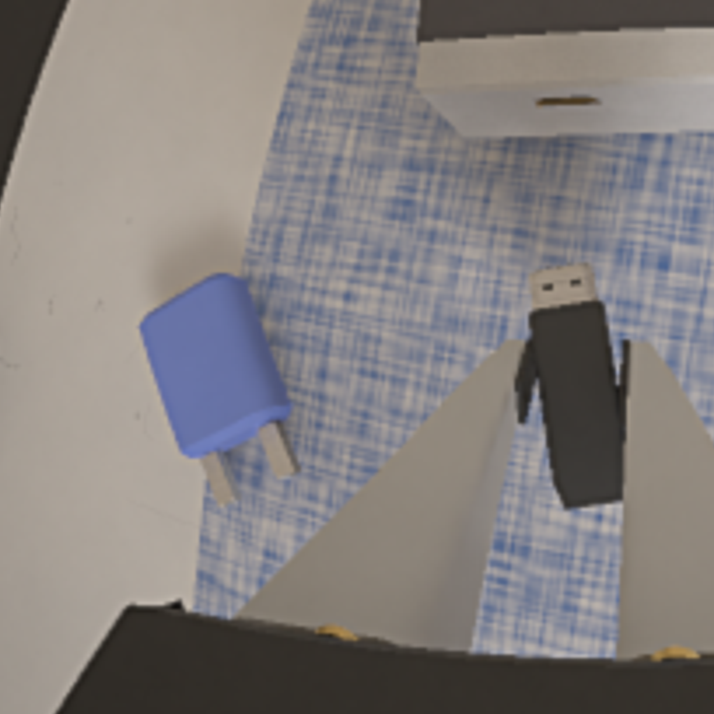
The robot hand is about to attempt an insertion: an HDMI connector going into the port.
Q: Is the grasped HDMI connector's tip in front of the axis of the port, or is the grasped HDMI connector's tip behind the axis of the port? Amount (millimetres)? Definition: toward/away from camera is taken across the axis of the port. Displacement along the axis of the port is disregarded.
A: Unclear from this view: somewhere between 6.0 mm in front and 5.0 mm behind. A closer look or another angle would help.

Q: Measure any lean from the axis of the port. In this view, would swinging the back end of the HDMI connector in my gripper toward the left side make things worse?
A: No

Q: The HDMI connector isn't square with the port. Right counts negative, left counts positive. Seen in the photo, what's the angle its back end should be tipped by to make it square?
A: 9°

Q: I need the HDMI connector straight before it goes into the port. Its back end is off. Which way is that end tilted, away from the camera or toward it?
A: Toward the camera.

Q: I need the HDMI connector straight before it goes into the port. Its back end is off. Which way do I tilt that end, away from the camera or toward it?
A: Away from the camera.
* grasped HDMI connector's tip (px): (560, 269)
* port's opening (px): (566, 100)
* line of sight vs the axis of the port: 70 degrees
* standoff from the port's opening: 38.2 mm
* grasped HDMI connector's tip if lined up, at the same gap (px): (562, 268)
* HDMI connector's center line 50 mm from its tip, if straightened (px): (558, 500)
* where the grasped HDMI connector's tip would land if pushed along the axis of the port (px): (564, 102)
